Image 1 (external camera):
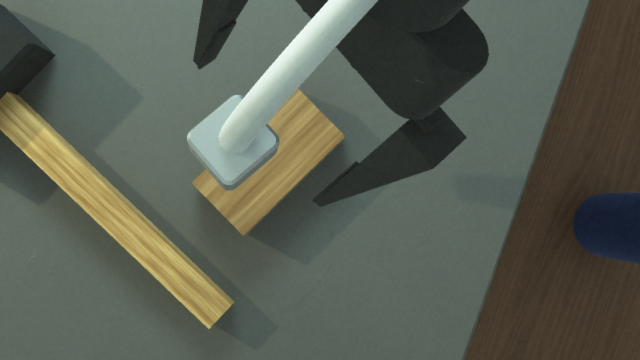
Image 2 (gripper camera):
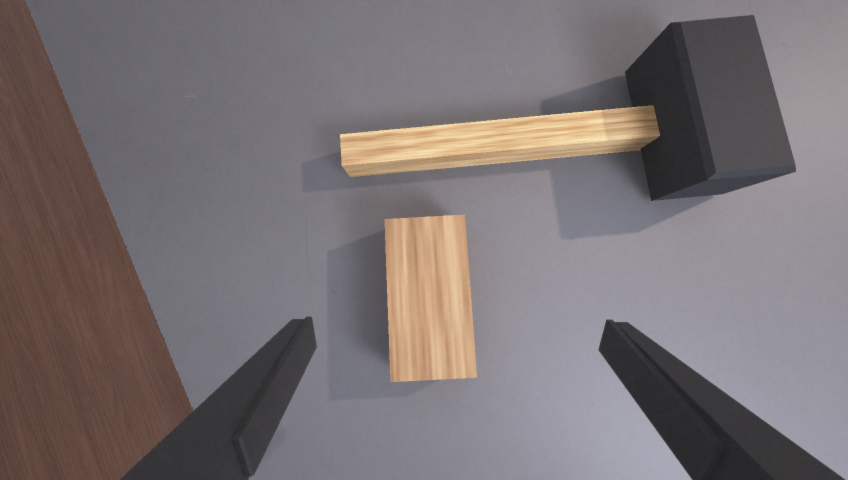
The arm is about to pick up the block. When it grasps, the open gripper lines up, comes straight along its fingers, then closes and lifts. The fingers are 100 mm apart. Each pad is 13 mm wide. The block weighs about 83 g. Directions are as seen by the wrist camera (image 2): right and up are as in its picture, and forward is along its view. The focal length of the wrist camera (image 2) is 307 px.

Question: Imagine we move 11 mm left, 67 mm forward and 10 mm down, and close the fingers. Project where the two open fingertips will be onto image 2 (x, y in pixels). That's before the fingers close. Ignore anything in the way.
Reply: [337, 314] and [513, 315]

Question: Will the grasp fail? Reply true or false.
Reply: true
